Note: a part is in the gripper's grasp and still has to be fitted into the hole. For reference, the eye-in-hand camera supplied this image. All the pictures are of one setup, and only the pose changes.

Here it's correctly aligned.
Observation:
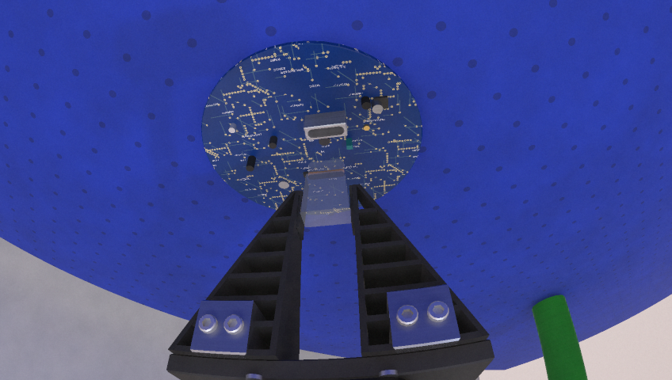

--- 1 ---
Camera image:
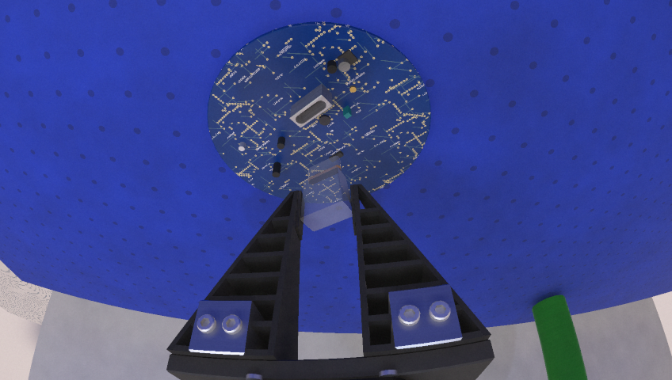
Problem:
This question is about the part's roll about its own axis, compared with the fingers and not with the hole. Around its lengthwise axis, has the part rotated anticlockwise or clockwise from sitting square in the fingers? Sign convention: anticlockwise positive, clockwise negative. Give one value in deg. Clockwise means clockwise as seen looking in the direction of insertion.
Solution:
22
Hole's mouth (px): (310,112)
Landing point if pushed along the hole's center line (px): (323,128)
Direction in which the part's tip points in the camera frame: [-0.07, -0.73, 0.68]
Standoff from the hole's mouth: 25.9 mm

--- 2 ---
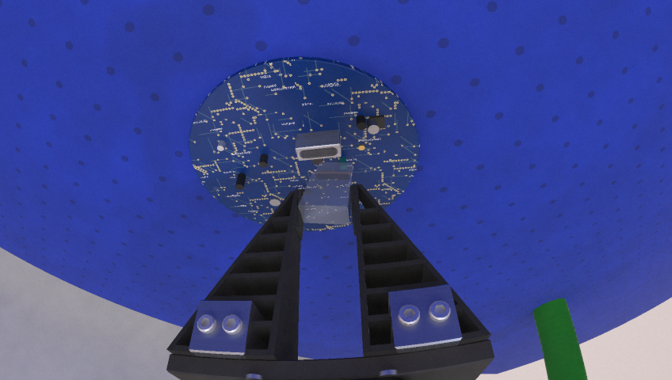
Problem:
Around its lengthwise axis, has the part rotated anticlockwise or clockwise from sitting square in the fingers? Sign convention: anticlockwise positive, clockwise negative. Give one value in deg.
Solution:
-1
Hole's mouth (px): (318,153)
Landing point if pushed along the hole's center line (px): (335,151)
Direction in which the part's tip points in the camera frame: [0.15, -0.68, 0.72]
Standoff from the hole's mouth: 9.0 mm

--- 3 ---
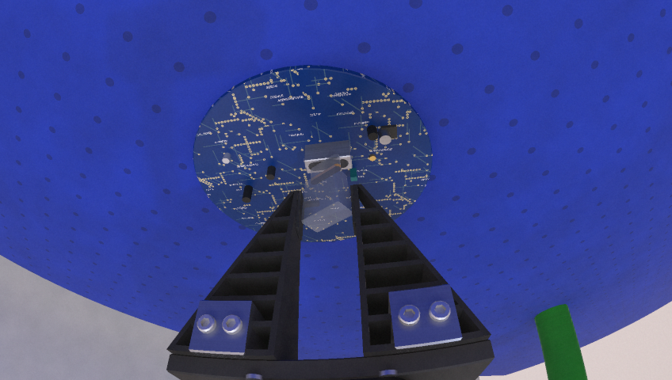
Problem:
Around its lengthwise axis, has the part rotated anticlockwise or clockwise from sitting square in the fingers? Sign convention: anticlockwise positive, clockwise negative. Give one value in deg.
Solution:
31
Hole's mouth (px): (328,165)
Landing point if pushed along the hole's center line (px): (325,162)
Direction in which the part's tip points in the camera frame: [-0.05, -0.75, 0.66]
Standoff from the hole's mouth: 0.3 mm

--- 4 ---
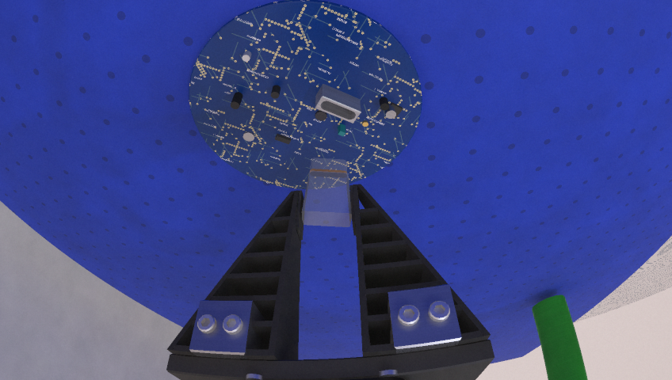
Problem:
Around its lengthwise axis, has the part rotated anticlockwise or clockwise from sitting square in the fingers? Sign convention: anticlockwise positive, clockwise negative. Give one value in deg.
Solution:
-11
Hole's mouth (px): (338,110)
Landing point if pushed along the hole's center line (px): (329,124)
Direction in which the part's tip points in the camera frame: [0.02, -0.80, 0.60]
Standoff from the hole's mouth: 25.3 mm

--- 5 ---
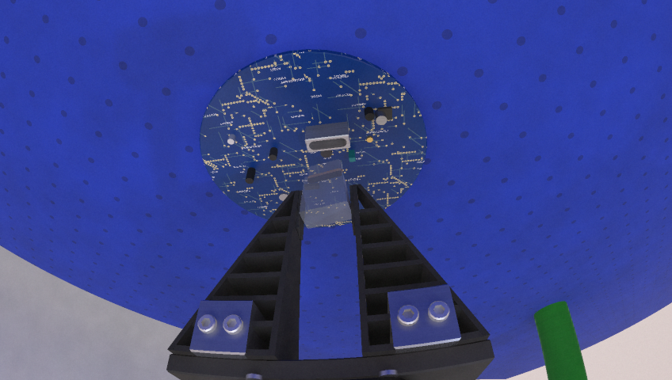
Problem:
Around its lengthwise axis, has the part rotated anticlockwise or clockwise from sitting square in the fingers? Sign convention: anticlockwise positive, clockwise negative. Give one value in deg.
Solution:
9
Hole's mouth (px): (327,144)
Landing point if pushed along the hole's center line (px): (324,146)
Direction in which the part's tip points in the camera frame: [-0.05, -0.69, 0.73]
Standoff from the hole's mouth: 13.7 mm

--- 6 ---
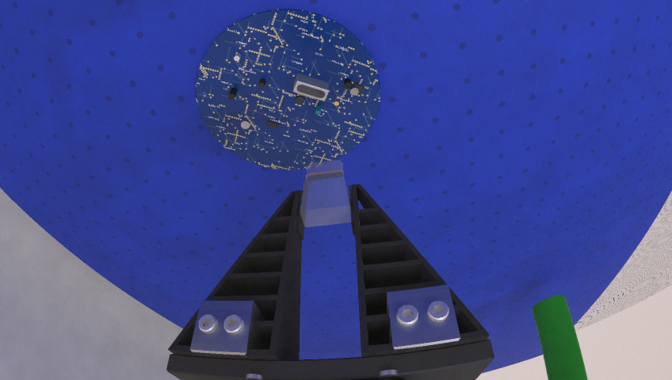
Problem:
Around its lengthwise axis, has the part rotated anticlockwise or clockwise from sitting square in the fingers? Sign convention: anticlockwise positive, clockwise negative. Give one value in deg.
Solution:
0
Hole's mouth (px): (311,91)
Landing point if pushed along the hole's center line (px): (322,89)
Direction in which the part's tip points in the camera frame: [-0.05, -0.72, 0.69]
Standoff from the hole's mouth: 69.3 mm

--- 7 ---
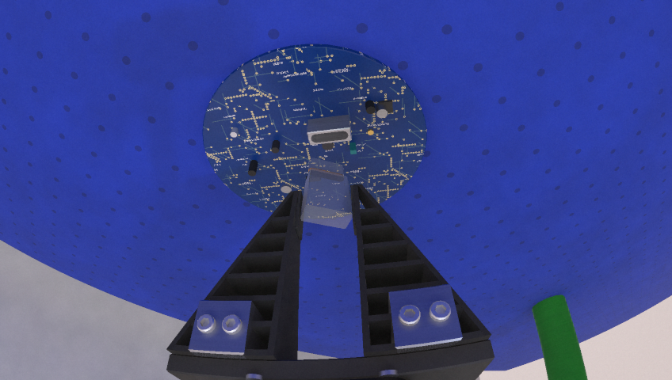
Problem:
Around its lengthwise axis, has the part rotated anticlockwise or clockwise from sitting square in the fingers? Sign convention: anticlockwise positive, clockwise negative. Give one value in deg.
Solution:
-26
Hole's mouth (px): (329,136)
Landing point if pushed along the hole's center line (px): (326,137)
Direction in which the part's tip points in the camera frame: [-0.03, -0.74, 0.68]
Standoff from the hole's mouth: 18.3 mm
